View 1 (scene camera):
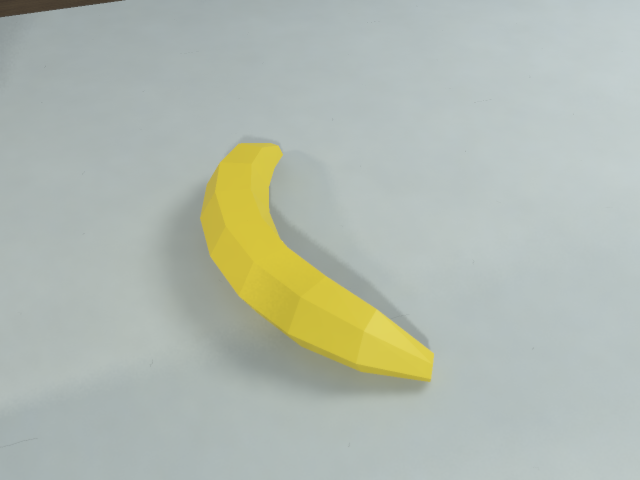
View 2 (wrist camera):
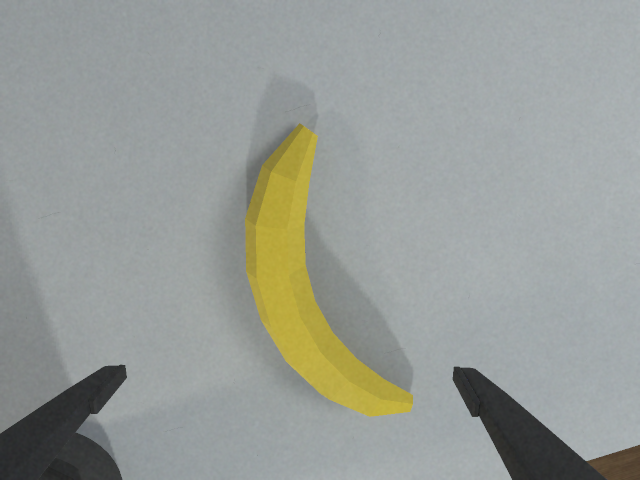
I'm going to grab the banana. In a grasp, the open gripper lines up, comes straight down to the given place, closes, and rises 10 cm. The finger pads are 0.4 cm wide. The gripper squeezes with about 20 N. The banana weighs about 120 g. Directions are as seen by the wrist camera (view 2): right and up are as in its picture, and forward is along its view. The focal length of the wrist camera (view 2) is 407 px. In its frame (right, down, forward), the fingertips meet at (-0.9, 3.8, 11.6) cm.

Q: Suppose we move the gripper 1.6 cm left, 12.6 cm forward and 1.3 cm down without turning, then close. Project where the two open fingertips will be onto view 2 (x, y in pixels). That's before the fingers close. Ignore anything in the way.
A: (199, 324) and (355, 325)

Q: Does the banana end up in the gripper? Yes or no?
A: No

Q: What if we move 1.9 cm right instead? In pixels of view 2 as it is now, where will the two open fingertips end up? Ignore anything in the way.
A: (192, 370) and (518, 372)

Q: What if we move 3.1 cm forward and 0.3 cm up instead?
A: (167, 335) and (424, 336)

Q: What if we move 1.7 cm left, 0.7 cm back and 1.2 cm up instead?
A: (51, 334) and (398, 336)

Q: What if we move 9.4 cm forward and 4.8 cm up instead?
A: (212, 218) and (393, 219)

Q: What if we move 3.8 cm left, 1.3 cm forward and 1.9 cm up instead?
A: (27, 298) and (318, 299)

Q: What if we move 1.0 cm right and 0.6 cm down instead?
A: (160, 393) and (486, 395)

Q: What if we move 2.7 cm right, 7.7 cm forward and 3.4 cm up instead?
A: (260, 247) and (457, 248)

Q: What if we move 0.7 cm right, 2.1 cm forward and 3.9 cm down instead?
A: (176, 465) and (452, 467)
